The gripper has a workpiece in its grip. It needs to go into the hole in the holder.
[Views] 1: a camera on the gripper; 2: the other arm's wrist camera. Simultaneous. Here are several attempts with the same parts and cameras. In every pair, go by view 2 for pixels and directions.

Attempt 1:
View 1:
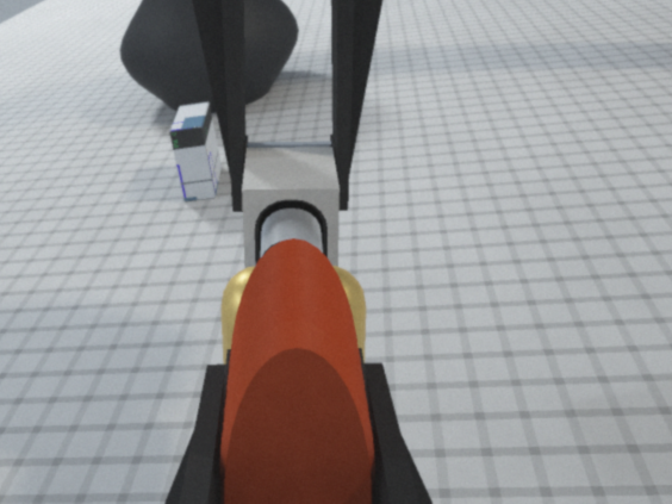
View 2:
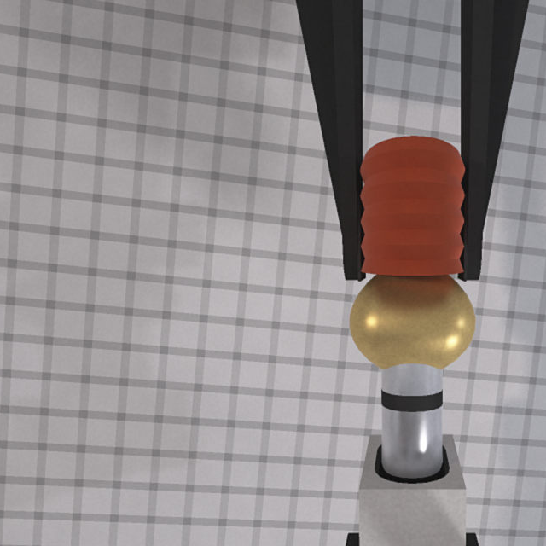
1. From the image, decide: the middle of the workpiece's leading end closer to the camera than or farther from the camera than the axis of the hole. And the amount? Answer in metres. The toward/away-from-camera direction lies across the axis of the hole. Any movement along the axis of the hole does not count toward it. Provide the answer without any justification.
0.0000 m

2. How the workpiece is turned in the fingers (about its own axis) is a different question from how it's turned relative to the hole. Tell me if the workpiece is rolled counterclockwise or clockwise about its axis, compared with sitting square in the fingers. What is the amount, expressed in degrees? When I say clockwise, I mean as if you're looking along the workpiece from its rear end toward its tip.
0°

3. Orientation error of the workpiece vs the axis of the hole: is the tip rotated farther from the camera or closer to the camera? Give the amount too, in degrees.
0°

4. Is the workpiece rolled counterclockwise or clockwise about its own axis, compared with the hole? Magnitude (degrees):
0°

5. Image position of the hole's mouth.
x=411, y=458

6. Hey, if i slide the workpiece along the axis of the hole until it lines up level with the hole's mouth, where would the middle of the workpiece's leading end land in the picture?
x=411, y=458

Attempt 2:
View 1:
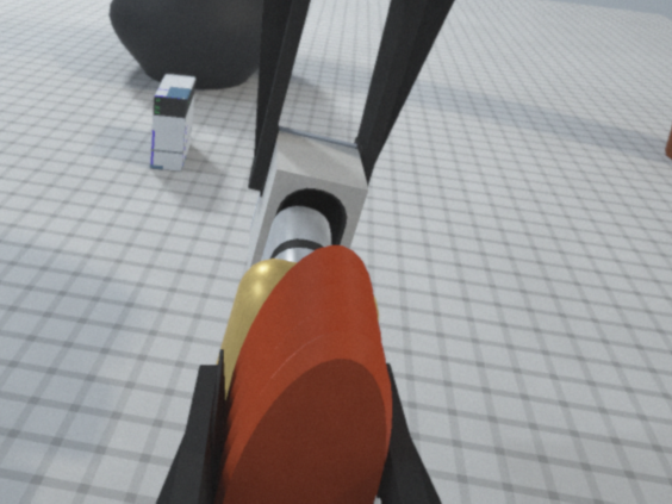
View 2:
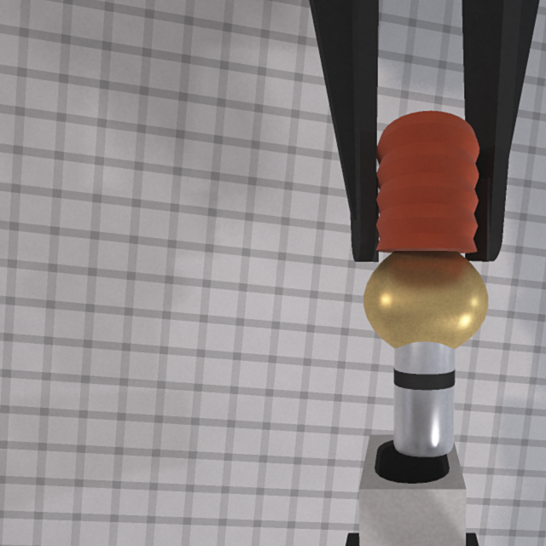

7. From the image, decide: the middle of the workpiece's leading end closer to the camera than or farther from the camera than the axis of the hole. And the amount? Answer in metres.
farther, 0.0007 m

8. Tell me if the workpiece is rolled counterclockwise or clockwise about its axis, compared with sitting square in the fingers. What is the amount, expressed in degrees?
clockwise, 16°

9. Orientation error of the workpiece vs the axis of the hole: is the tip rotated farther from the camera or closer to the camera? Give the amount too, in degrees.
closer, 1°

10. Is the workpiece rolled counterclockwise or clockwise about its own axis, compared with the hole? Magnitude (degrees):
clockwise, 1°

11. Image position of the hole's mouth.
x=411, y=458

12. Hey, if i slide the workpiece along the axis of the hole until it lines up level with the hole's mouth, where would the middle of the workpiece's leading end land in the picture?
x=422, y=457

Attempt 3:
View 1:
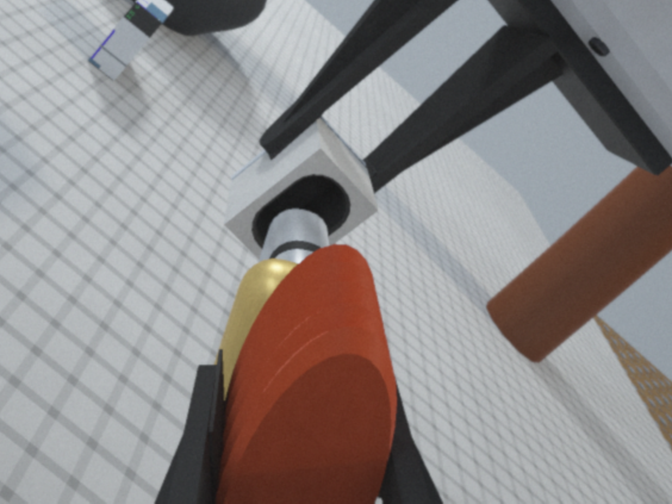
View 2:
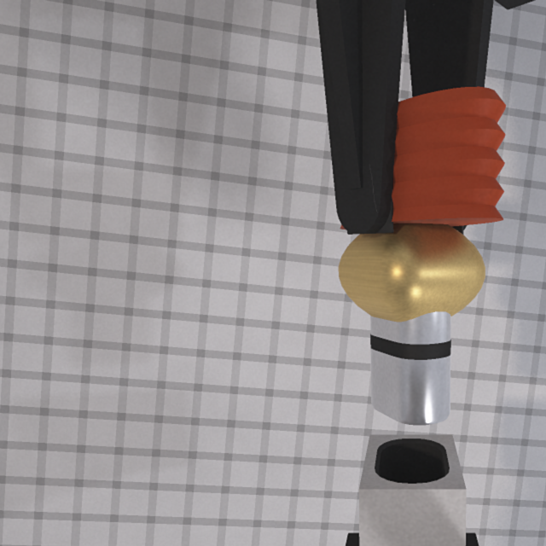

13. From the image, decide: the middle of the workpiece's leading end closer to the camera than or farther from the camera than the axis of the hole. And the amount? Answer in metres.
farther, 0.0032 m

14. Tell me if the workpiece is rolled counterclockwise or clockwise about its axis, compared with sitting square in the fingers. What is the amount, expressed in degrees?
clockwise, 17°

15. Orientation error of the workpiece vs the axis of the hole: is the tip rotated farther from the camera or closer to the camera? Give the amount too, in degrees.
0°

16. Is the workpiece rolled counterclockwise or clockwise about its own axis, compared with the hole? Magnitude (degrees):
counterclockwise, 33°

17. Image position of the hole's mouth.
x=411, y=458

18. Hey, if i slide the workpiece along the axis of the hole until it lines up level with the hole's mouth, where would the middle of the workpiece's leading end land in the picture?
x=409, y=452

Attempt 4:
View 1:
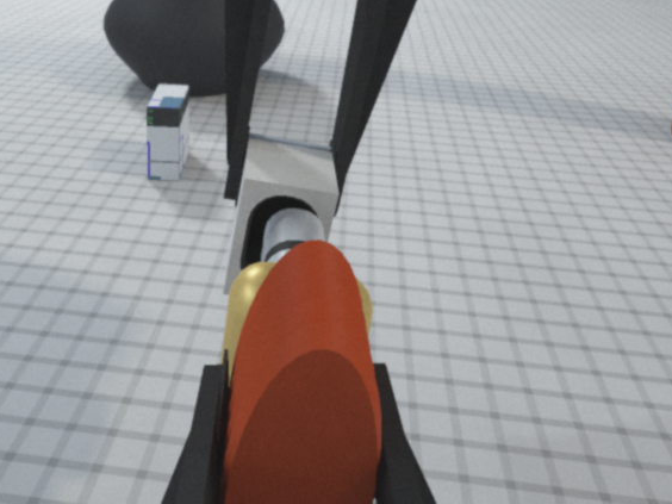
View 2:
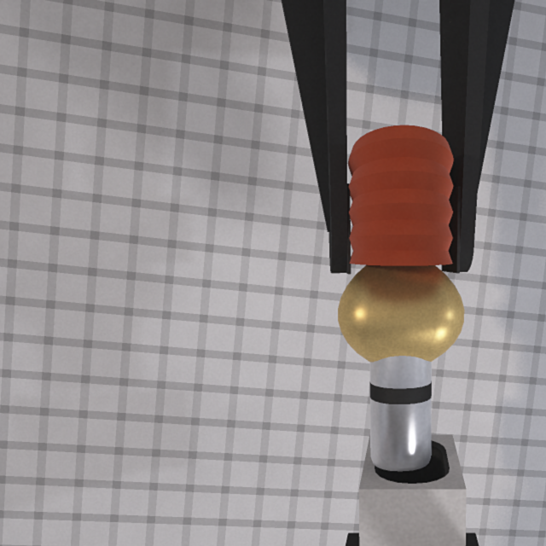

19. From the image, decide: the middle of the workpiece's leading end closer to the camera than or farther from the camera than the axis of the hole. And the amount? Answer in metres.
closer, 0.0003 m

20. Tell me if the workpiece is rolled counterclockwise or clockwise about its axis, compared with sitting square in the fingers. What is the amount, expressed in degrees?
clockwise, 8°

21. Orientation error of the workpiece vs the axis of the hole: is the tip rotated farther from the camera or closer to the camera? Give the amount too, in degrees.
0°

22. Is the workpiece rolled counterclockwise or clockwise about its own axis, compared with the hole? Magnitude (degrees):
counterclockwise, 3°

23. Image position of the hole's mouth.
x=411, y=458

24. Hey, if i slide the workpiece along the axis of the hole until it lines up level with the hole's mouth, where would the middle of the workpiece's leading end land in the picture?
x=400, y=459
